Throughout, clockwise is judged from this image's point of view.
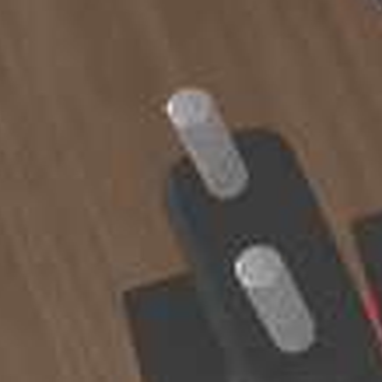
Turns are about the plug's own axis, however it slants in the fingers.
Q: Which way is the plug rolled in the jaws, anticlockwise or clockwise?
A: anticlockwise

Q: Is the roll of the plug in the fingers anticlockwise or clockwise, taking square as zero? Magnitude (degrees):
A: 7° anticlockwise
